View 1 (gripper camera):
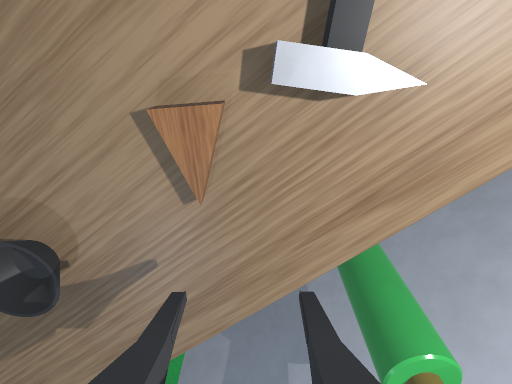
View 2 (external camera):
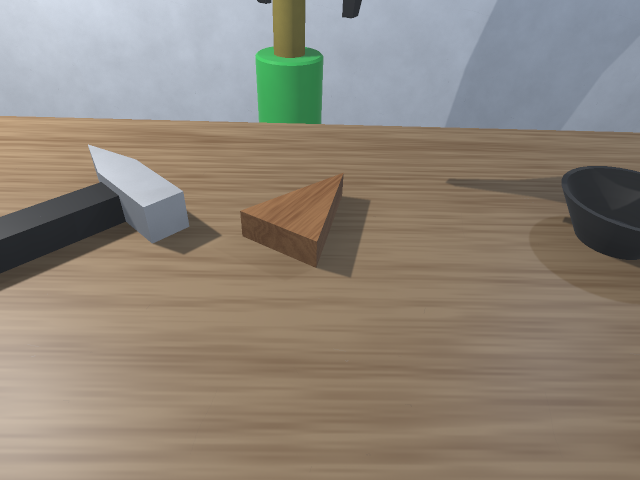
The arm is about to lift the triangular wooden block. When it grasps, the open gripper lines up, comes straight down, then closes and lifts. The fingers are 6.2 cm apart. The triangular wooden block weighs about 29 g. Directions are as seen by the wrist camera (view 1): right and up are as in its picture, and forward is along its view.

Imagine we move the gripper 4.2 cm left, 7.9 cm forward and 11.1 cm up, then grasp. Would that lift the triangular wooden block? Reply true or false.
true
